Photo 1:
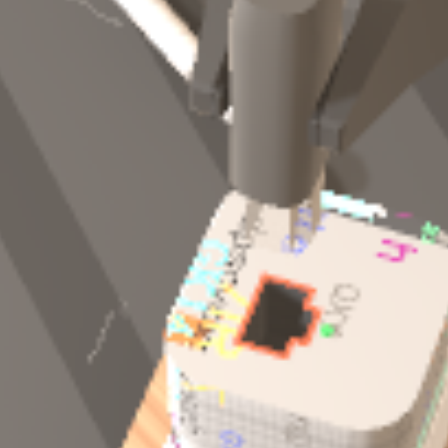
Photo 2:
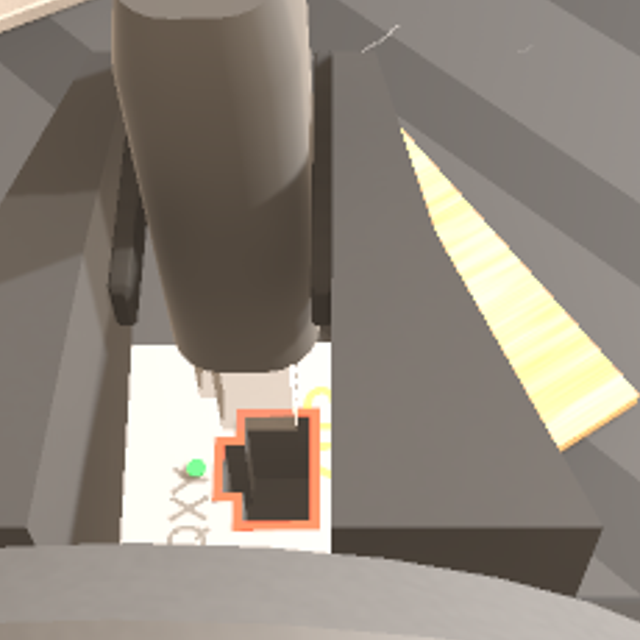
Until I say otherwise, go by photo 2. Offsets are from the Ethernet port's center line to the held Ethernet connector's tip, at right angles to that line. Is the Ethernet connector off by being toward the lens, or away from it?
Toward the lens, 1.9 mm.
